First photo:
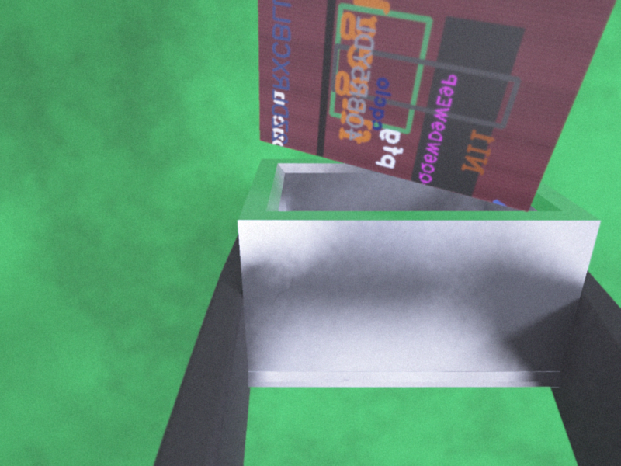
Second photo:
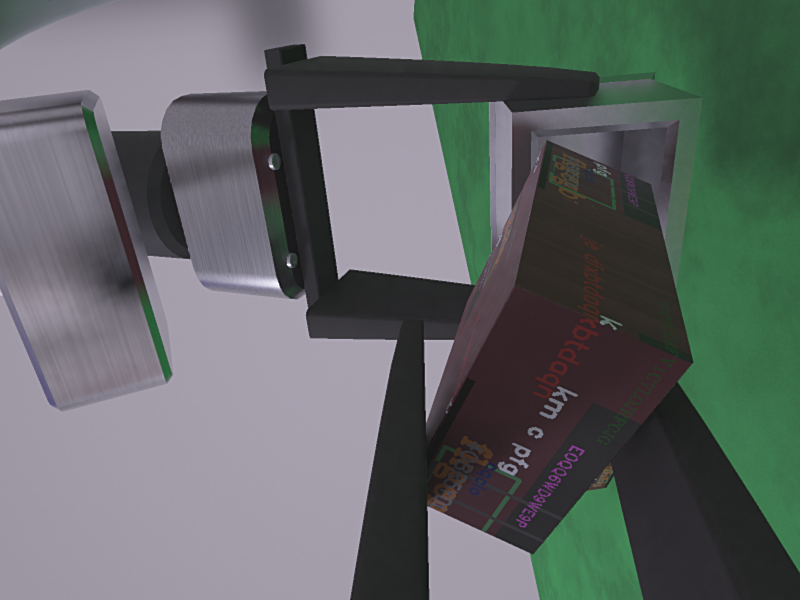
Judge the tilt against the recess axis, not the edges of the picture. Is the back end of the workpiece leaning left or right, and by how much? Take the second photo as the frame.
Left, 13.8°

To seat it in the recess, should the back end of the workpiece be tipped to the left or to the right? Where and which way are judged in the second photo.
right

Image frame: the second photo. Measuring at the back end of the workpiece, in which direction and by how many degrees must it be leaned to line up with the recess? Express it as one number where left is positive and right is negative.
-13.8°

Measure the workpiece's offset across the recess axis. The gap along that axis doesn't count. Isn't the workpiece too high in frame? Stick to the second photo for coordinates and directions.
Yes

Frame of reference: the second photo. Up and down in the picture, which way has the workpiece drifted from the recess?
Up

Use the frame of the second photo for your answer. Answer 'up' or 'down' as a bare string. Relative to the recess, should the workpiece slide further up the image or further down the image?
down

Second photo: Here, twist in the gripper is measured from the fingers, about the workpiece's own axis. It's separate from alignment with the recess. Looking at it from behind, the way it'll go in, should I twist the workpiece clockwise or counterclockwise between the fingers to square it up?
counterclockwise

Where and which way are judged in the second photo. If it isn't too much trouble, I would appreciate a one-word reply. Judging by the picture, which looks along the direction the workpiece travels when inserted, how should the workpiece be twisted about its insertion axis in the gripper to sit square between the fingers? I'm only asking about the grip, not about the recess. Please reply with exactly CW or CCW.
CCW

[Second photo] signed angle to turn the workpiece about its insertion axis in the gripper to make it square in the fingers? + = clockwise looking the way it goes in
-18.5°

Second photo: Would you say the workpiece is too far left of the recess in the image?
Yes

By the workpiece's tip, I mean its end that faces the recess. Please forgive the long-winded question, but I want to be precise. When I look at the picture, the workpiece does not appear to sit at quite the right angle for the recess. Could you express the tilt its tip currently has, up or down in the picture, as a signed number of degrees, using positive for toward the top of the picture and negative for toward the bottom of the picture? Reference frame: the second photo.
+4.3°

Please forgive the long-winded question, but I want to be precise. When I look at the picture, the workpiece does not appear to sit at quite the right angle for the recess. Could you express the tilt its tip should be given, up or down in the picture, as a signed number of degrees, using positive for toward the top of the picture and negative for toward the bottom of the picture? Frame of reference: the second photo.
-4.3°

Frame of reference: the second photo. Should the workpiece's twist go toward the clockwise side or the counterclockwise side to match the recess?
counterclockwise
